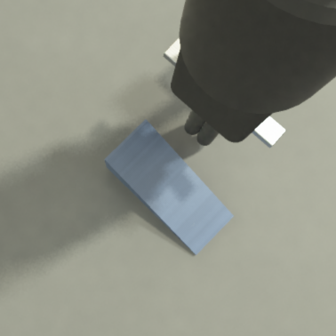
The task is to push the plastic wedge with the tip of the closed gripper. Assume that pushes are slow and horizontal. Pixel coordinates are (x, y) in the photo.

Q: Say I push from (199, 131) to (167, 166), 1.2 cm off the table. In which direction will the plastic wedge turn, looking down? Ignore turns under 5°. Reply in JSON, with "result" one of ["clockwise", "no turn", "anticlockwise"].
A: {"result": "no turn"}
